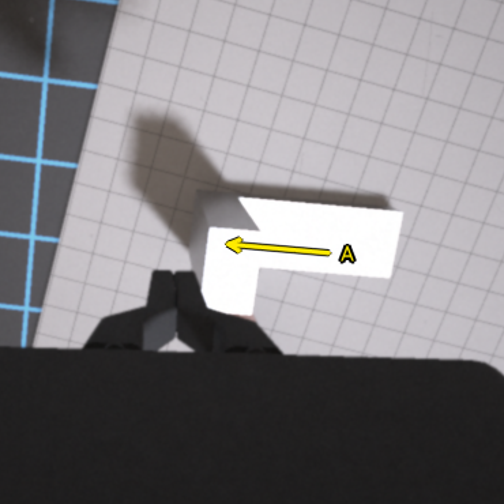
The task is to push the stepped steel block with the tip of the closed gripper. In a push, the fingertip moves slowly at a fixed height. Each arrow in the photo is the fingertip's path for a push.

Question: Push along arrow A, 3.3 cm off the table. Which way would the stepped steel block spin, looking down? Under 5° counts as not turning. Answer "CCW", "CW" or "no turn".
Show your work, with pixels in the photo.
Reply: The push goes from (328, 252) to (228, 244).
In the photo, it goes mostly left.
The center of mass is at (260, 239). Projected to the push's height, it's at (265, 248).
The push's line passes through the center of mass.
Pushing left, through the center of mass, slides it with almost no turn.
Answer: no turn
